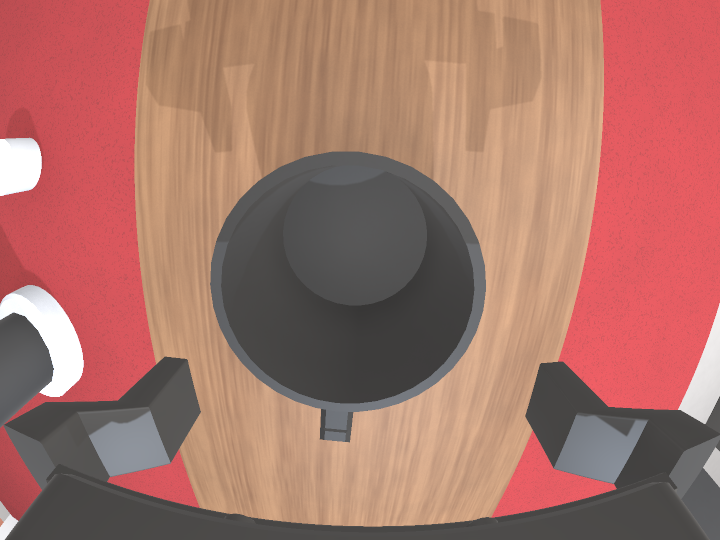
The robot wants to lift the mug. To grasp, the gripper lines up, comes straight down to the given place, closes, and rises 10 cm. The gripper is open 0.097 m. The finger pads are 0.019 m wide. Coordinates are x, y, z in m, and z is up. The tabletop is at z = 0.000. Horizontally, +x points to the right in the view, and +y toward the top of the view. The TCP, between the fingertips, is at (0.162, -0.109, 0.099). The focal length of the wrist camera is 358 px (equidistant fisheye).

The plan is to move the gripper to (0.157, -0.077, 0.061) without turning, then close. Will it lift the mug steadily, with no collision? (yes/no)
yes

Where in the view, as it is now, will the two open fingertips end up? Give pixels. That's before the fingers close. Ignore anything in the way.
(212, 249) and (491, 251)
